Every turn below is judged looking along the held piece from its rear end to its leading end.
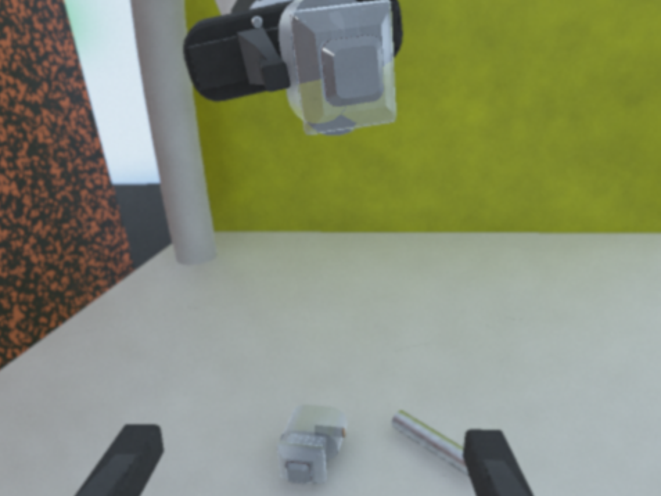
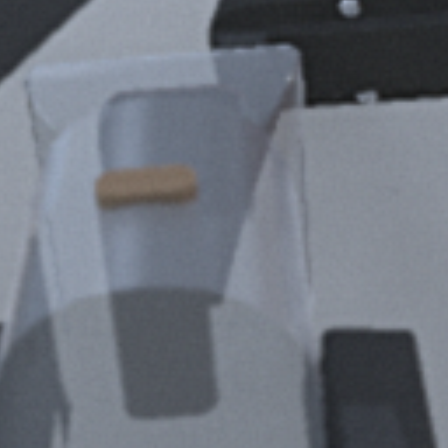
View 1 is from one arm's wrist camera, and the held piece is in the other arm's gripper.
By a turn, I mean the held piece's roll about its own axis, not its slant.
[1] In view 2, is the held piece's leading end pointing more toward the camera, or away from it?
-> away
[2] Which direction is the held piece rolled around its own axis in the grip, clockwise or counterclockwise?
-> counterclockwise
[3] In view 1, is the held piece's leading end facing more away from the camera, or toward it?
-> toward
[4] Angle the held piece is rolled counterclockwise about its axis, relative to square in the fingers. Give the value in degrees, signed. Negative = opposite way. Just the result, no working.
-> +5
